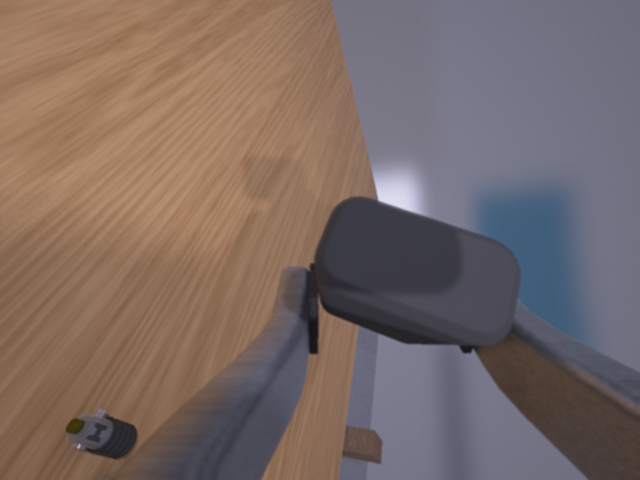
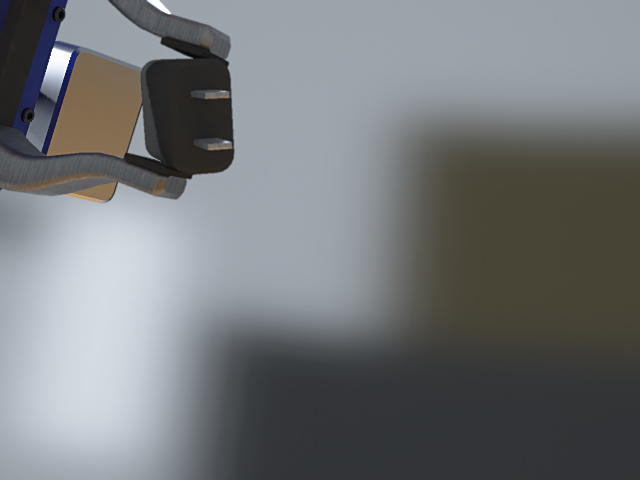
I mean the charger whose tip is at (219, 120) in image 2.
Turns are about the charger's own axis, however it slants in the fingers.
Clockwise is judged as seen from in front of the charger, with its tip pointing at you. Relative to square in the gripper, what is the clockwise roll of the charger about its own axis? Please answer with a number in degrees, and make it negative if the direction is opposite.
-21
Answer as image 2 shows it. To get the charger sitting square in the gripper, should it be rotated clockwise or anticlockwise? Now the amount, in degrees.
21 degrees clockwise
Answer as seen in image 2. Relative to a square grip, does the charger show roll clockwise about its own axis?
no
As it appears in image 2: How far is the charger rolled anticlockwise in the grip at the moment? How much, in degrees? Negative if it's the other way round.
+21
